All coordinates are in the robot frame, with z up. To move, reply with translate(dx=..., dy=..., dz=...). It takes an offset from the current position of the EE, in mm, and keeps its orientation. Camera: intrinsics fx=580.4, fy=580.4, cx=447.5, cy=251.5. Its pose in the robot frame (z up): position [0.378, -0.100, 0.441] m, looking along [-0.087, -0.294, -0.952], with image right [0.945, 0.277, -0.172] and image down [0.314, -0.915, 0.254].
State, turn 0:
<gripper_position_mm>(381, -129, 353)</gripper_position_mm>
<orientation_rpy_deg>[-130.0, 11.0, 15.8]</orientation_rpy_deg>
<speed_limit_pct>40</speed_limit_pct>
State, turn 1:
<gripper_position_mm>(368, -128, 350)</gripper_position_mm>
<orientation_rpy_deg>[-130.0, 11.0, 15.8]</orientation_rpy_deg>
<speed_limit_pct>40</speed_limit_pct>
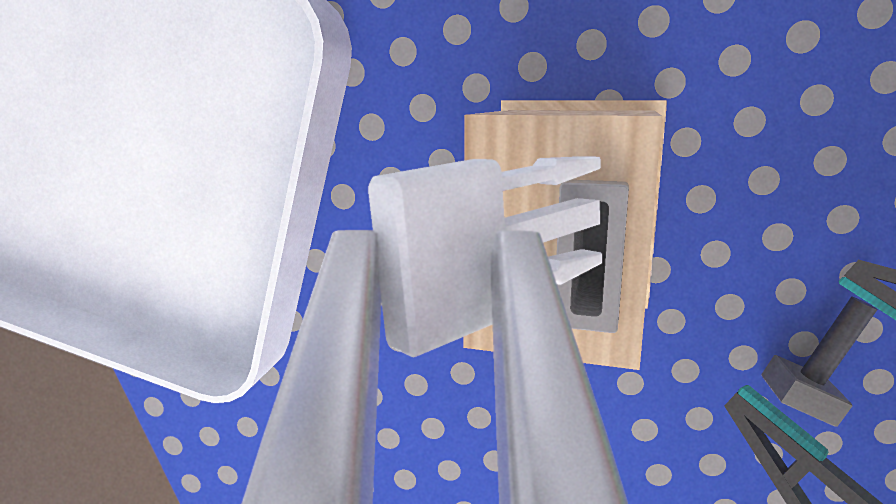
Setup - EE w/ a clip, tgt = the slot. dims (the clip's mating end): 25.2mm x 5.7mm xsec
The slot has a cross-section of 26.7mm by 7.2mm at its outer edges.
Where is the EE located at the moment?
(368, -128, 350)
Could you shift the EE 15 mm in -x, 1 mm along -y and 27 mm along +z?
translate(dx=-15, dy=-1, dz=27)
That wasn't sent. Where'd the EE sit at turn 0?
(381, -129, 353)
